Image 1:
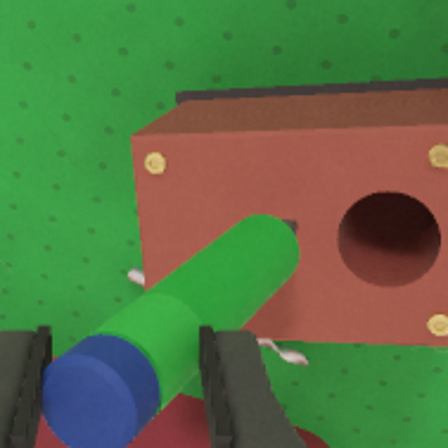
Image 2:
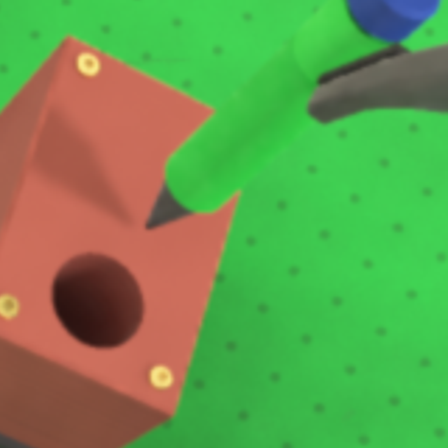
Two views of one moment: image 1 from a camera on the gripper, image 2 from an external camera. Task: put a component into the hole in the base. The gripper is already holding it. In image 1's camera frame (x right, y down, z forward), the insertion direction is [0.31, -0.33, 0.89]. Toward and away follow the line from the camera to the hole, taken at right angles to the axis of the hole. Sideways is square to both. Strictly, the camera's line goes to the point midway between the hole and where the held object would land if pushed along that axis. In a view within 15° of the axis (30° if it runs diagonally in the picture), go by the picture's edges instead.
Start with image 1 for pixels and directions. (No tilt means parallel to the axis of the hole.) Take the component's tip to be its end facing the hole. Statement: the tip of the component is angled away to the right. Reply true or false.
true
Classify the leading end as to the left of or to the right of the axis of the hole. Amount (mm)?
18.2 mm left
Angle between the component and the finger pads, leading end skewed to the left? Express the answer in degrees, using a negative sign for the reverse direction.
-25.9
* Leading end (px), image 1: [293, 223]
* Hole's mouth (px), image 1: [388, 240]
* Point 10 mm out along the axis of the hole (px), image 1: [384, 256]
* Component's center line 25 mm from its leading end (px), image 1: [252, 260]
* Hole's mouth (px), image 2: [98, 300]
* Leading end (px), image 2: [147, 226]
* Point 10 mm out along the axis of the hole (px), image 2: [119, 283]
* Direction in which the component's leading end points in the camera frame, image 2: [-0.42, 0.33, 0.85]
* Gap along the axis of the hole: 2.9 mm
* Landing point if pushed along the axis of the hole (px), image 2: [141, 232]
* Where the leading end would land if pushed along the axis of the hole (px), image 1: [296, 219]
